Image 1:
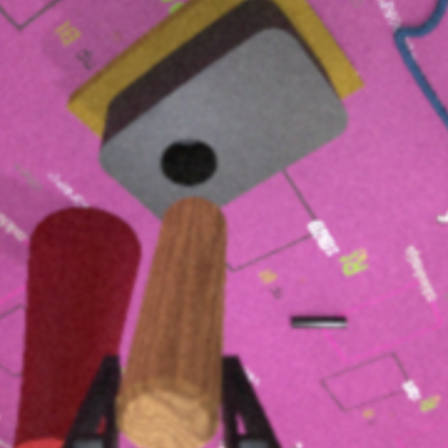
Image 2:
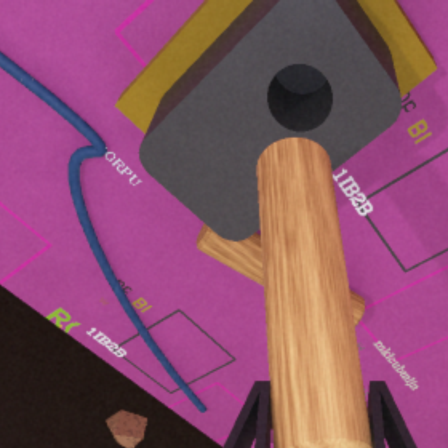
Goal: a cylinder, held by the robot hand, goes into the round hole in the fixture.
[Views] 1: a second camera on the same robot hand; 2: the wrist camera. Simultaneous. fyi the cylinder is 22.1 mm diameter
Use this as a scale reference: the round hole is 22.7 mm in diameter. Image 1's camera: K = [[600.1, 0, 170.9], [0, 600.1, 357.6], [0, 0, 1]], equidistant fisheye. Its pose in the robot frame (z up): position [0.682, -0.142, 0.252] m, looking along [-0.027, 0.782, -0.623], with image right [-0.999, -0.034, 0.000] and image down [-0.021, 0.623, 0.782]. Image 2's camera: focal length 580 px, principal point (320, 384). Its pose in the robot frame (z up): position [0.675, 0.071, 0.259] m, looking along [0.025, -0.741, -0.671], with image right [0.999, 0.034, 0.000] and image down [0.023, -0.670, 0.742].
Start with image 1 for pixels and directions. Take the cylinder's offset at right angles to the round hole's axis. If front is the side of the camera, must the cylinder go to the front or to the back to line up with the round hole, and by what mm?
To the back, 2.1 mm.
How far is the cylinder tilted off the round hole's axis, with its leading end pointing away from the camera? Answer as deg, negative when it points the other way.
+14
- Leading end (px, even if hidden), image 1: (194, 224)
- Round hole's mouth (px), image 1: (188, 163)
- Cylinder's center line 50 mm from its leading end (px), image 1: (183, 304)
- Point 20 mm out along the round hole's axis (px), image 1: (190, 192)
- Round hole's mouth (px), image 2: (300, 99)
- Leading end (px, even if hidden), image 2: (293, 164)
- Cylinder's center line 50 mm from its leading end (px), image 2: (307, 298)
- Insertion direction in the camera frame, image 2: [0.00, -0.74, 0.67]
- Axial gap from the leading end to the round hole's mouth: 41.8 mm
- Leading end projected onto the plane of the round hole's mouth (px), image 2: (297, 105)
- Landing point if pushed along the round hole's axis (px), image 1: (191, 158)
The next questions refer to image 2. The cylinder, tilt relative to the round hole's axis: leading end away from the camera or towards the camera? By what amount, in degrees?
Towards, 13°
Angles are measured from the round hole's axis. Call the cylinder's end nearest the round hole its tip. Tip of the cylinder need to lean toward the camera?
No
